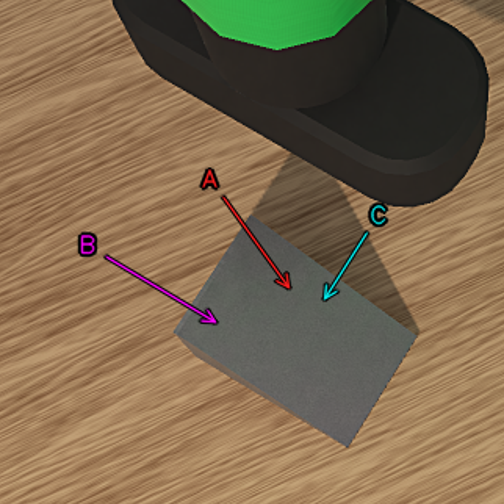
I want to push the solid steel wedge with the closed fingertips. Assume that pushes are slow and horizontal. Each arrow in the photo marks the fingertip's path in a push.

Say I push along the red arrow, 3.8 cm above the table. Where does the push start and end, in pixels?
From (223, 197) to (288, 287)

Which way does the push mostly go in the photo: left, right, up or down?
down

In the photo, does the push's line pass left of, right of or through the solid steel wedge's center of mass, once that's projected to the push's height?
Right of it

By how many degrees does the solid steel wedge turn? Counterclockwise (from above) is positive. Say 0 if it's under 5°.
-26
